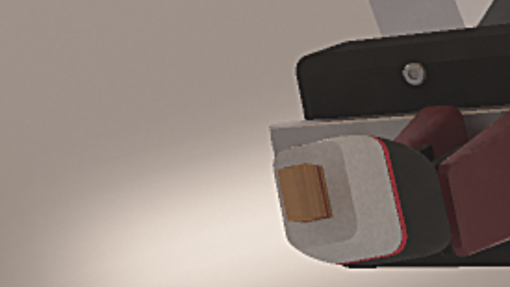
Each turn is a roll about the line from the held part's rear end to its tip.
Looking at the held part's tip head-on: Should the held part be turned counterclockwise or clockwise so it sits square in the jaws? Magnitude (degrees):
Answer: 8° clockwise

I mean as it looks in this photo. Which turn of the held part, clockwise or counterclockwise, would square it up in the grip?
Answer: Clockwise

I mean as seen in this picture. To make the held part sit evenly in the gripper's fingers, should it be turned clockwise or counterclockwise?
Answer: Clockwise
